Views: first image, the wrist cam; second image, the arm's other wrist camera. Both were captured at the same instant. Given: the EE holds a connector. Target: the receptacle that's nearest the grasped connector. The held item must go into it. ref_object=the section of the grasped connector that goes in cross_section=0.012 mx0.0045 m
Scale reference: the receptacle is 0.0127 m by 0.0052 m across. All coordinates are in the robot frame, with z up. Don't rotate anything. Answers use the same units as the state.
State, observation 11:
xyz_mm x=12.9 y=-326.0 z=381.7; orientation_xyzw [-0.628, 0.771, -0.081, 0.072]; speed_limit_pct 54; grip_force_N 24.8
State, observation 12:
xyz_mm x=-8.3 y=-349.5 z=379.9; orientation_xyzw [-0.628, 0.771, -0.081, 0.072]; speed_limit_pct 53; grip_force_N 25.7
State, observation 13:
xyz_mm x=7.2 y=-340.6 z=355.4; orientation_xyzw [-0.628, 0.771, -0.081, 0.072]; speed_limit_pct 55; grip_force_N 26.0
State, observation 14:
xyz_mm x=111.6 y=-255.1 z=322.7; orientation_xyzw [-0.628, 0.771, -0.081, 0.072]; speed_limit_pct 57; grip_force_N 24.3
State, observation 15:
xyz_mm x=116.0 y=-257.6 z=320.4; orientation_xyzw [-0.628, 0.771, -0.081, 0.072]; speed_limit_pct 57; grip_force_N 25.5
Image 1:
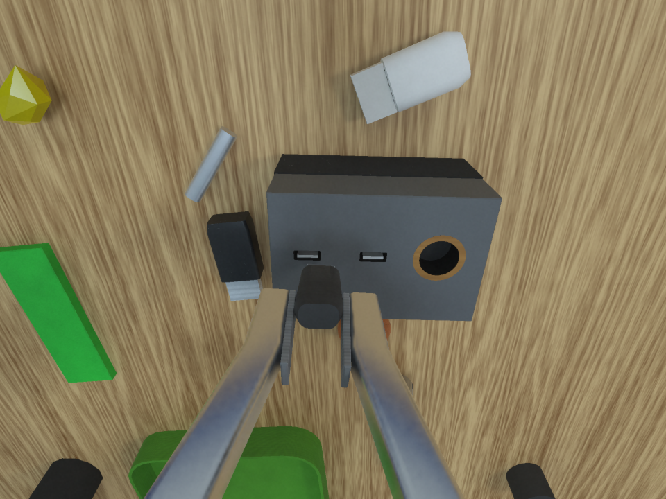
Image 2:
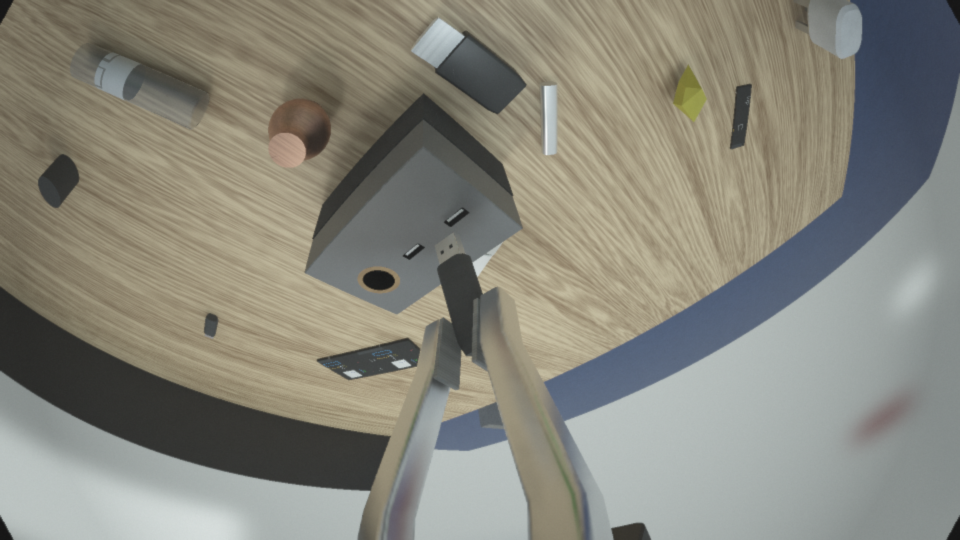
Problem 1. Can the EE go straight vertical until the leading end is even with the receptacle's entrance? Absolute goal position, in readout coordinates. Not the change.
x=116.0 y=-257.6 z=310.0
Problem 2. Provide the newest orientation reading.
[-0.628, 0.771, -0.081, 0.072]
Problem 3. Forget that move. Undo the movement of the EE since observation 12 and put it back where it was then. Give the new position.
x=-8.3 y=-349.5 z=379.9
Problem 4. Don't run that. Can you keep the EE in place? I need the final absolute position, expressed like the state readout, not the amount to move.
x=116.0 y=-257.6 z=320.4
